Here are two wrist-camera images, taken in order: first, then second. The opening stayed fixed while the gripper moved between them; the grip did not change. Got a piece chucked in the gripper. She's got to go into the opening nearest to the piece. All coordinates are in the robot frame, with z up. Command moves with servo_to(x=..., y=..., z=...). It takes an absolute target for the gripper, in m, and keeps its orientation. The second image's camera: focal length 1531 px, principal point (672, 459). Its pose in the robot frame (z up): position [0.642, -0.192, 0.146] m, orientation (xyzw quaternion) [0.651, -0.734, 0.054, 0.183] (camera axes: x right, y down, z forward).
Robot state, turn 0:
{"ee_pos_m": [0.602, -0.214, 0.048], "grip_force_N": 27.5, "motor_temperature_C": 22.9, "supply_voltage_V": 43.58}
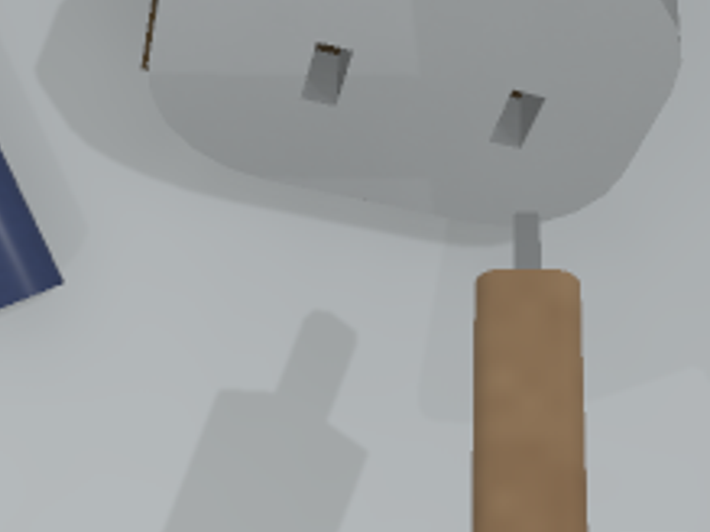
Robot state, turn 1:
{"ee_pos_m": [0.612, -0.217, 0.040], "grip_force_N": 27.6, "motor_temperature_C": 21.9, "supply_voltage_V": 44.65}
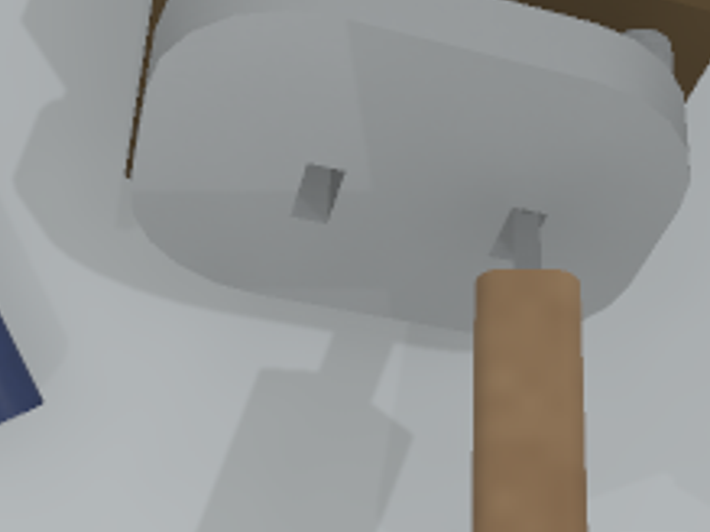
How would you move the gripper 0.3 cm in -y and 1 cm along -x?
servo_to(x=0.602, y=-0.220, z=0.040)

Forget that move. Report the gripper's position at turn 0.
[0.602, -0.214, 0.048]
